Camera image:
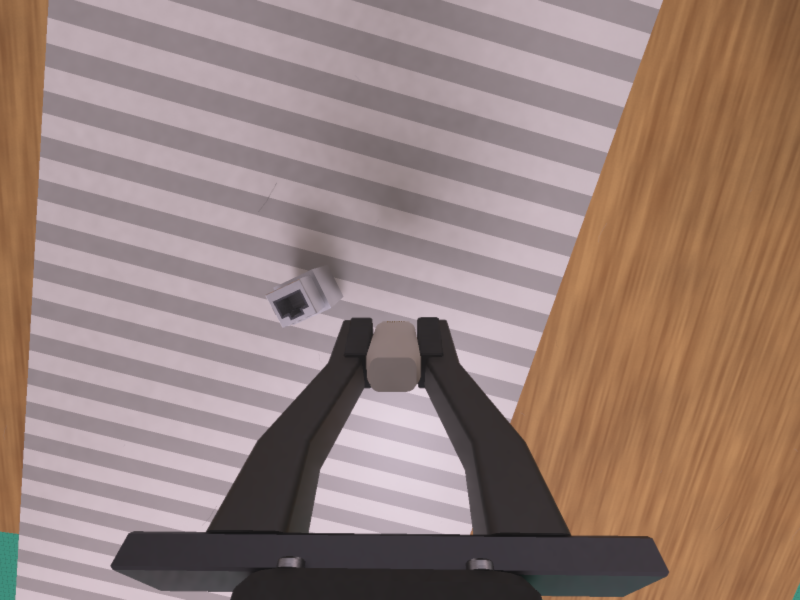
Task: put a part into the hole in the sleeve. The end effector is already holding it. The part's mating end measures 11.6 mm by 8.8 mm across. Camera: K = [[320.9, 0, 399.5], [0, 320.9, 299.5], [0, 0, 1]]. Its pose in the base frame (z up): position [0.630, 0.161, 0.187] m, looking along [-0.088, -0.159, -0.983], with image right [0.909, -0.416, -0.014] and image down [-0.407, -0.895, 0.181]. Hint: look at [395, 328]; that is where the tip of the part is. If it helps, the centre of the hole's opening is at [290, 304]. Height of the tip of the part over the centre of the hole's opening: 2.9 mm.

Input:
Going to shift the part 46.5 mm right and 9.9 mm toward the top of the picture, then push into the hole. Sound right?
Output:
No. That move goes the wrong way. Turn the part 24° counterclockwise, as seen from its rear end. Shift the part 46.5 mm left and 9.9 mm toward the top of the picture. Then push it straight in.
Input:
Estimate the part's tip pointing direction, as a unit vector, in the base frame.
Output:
[-0.02, -0.03, -1.00]
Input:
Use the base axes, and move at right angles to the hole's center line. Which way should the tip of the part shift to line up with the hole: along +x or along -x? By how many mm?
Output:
-x, 38.1 mm
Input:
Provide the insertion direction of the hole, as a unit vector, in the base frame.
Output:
[0.00, 0.00, -1.00]
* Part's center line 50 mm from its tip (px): [393, 369]
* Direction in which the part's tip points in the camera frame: [0.00, -0.15, 0.99]
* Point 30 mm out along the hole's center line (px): [261, 320]
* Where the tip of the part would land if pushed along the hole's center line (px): [396, 326]
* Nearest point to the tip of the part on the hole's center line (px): [288, 305]
